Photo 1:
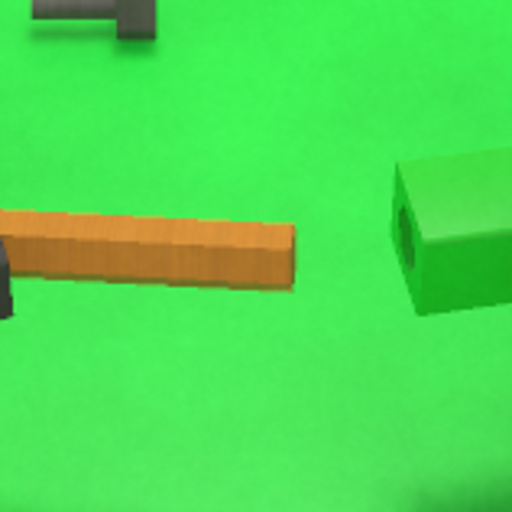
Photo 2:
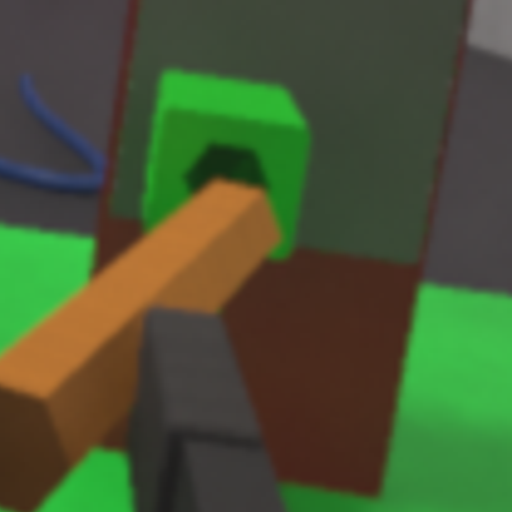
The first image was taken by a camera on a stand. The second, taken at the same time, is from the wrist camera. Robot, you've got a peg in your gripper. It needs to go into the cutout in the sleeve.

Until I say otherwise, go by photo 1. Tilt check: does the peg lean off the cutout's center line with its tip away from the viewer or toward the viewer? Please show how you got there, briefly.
If it were straight, the peg would be seen about 81° from end-on
It's seen about 96° from end-on
Its rear end leans 96 - 81 = 15° away from the viewer, so its tip points toward the viewer
Final answer: Toward

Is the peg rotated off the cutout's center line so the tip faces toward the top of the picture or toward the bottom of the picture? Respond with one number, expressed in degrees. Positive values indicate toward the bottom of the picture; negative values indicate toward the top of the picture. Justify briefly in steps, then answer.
Tip at (293, 258)
50 mm back along its center line: (60, 246)
If it were straight, that would be at (59, 291)
The difference has a component of 44.8 px toward the top of the picture
At about 4.76 px/mm, that's 44.8 / 4.76 = 9.4 mm
Its rear end leans asin(9.4 / 50) = 11° that way, so its tip points toward the bottom of the picture
Final answer: 11
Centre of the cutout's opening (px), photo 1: (406, 239)
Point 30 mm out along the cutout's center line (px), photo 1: (268, 258)
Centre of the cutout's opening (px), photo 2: (226, 183)
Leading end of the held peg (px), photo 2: (233, 226)
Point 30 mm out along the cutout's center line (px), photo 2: (236, 229)
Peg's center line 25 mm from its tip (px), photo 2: (184, 273)
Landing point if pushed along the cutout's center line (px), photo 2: (225, 188)
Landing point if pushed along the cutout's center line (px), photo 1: (406, 242)
